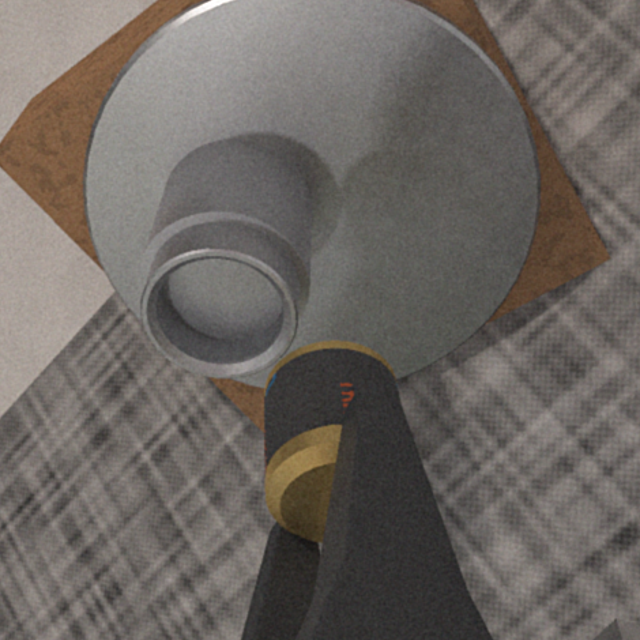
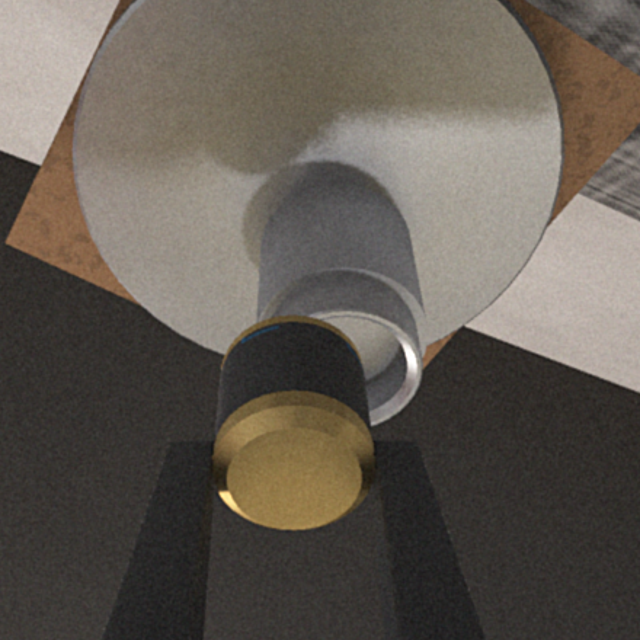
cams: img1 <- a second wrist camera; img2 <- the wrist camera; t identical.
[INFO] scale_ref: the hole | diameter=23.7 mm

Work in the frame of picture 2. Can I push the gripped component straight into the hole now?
Not yet. Tilt the gripped component's rear end 4° away from the camera, pivoting on its leading end. Shift the gripped component 8.6 mm right and 18.5 mm away from the camera. Then guide it straight in.
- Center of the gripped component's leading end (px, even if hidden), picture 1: x=330, y=384
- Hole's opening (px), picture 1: x=219, y=318
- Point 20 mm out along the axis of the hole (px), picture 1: x=207, y=387
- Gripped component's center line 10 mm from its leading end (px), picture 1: x=334, y=426
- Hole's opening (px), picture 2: x=343, y=373
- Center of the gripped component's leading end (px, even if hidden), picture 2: x=292, y=367
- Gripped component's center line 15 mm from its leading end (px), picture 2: x=293, y=428
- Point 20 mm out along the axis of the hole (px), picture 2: x=348, y=450
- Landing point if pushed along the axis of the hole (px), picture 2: x=292, y=292
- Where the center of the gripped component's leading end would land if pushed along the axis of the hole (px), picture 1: x=330, y=313
